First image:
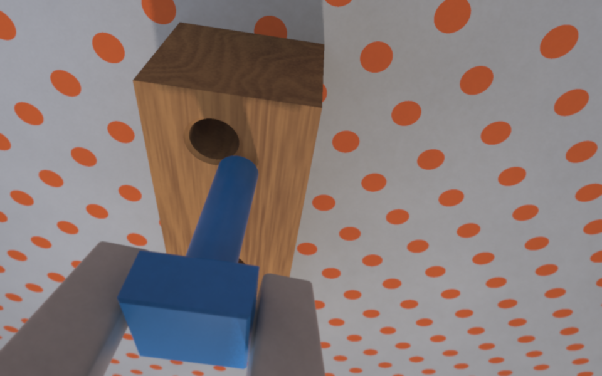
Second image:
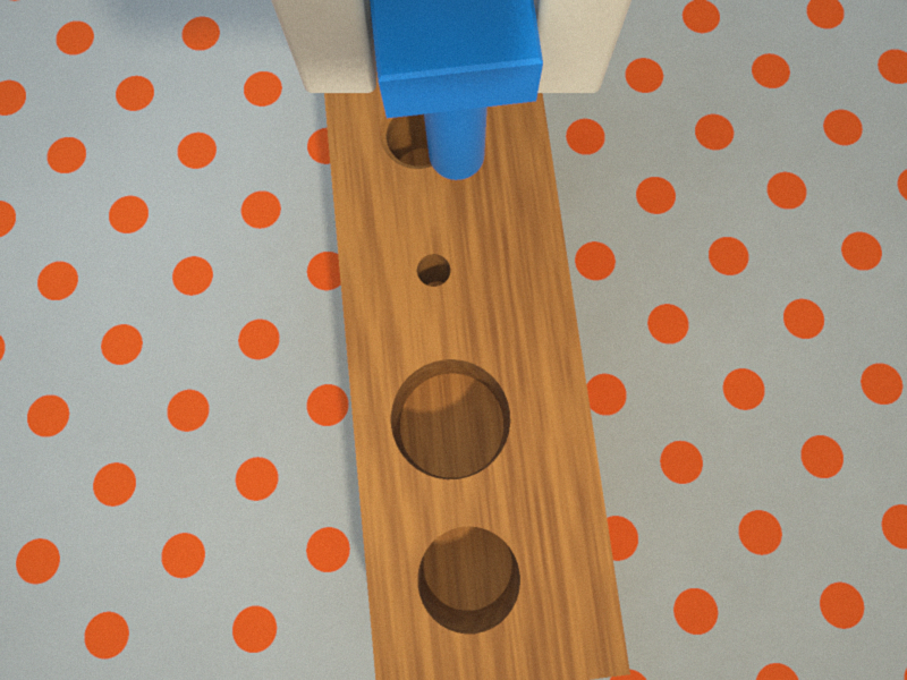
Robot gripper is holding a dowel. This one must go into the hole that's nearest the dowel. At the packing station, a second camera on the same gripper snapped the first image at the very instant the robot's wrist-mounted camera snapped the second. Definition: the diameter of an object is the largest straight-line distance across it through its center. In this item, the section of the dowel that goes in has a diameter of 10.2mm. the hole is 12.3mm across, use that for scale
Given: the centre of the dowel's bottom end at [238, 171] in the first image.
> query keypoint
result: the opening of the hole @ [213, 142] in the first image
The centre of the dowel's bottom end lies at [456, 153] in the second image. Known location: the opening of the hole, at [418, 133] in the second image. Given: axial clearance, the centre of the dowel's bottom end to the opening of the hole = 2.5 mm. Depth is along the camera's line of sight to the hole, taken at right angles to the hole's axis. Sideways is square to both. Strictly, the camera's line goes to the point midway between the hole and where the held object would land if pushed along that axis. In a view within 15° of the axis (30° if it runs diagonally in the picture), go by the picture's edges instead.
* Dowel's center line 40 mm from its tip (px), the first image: [193, 322]
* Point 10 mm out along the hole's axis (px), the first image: [202, 169]
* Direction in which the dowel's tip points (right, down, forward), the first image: [0.07, -0.68, 0.73]
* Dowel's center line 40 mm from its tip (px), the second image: [451, 12]
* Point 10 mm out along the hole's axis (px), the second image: [414, 105]
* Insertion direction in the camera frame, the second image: [0.00, 0.18, 0.98]
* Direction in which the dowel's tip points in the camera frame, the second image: [0.01, 0.19, 0.98]
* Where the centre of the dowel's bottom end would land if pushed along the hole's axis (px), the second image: [456, 159]
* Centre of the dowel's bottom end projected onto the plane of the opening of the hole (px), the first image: [240, 165]
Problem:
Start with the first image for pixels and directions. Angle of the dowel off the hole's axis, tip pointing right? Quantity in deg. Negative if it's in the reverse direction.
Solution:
+0.7
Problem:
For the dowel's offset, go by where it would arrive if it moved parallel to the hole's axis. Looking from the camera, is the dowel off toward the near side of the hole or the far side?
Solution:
Far side
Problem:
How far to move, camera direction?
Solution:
4.4 mm toward the camera.
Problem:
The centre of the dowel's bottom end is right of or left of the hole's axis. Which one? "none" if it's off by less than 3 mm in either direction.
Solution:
Right
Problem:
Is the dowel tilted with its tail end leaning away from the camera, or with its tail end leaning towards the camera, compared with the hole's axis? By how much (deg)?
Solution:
Towards, 0.1°
